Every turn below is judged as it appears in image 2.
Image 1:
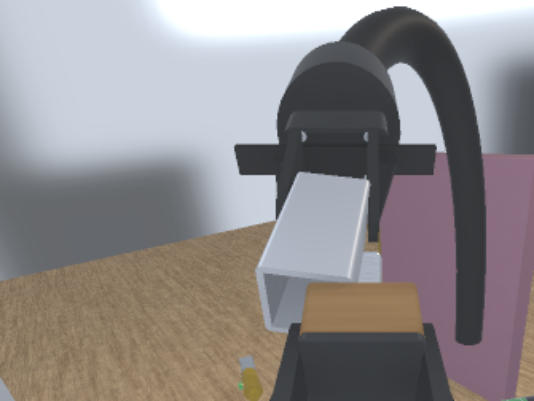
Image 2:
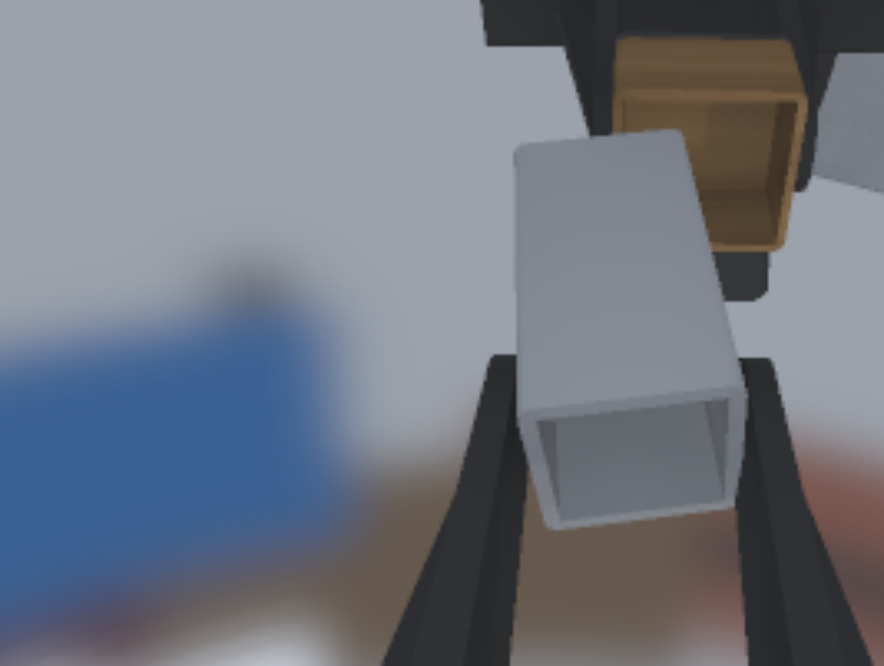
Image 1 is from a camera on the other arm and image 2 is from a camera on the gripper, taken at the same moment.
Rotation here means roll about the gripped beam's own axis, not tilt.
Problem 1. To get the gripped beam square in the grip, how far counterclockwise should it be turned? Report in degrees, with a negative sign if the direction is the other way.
-4
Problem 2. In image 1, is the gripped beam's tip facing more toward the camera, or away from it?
Toward
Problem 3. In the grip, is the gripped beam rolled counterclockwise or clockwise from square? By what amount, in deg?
Counterclockwise, 4°
